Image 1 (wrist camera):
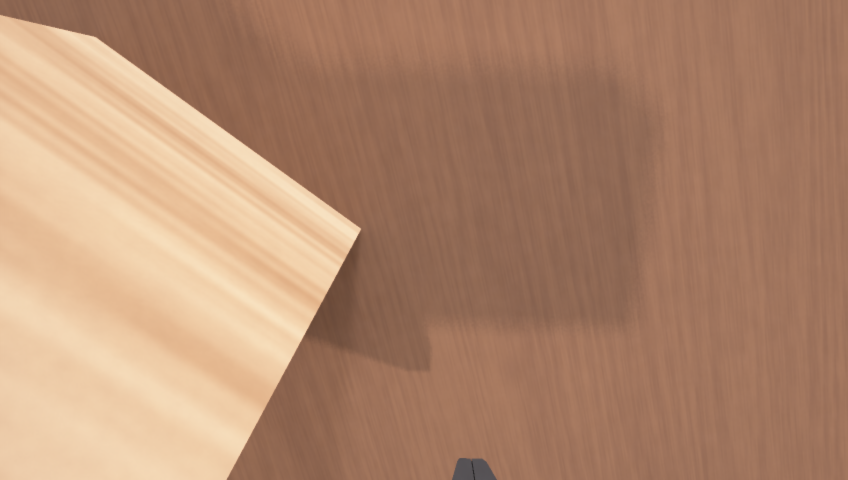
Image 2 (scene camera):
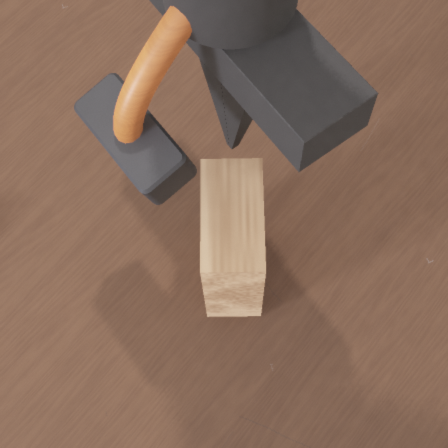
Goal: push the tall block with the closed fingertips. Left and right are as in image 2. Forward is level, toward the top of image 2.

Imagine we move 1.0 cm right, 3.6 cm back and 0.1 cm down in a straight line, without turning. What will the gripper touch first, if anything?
The tall block
